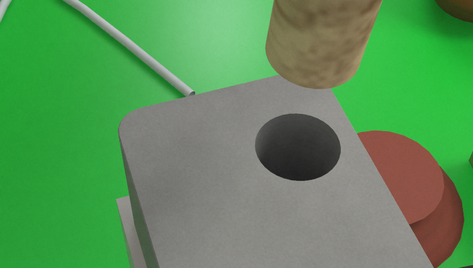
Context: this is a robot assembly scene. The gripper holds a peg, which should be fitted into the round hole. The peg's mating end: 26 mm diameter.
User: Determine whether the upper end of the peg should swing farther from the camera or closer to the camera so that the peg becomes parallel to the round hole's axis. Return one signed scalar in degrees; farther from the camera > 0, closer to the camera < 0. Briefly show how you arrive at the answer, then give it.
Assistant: If it were straight, the peg would be seen about 46° from end-on
It's seen about 44° from end-on
Its upper end leans 46 - 44 = 2° closer to the camera, so its tip points farther from the camera
Answer: 2
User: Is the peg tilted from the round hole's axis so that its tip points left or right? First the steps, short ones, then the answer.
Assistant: Tip at (311, 57)
10 mm back along its center line: (318, 31)
If it were straight, that would be at (315, 29)
The difference has a component of 3.5 px right
At about 3.84 px/mm, that's 3.5 / 3.84 = 0.9 mm
Its upper end leans asin(0.9 / 10) = 5° that way, so its tip points left
Answer: left
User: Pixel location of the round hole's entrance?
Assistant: (297, 145)
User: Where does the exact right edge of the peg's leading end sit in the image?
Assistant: (351, 64)
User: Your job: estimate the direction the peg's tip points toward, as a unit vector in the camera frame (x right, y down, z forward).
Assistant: [-0.10, 0.59, 0.80]
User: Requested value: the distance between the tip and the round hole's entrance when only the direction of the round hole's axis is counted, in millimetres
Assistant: 37.7
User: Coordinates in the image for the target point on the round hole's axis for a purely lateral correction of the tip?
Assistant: (309, 59)
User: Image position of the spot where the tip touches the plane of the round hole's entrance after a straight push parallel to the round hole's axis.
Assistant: (299, 143)
